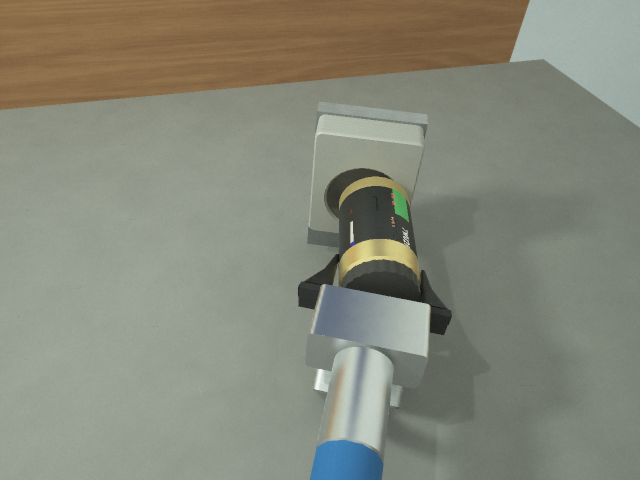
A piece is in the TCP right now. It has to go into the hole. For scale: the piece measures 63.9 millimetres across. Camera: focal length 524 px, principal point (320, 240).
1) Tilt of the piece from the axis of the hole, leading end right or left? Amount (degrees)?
left, 4.8°
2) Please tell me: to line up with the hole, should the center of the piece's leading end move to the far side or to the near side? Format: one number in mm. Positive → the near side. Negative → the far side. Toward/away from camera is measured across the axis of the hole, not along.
0.7
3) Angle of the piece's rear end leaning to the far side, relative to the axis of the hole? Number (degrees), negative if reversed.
0.4
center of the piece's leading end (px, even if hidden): (373, 203)
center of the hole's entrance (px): (362, 200)
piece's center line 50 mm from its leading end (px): (376, 240)
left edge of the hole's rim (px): (326, 198)
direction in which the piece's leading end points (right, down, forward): [0.03, -0.68, 0.73]
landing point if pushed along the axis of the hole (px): (373, 201)
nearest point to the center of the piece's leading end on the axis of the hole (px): (362, 202)
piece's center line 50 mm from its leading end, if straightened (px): (371, 240)
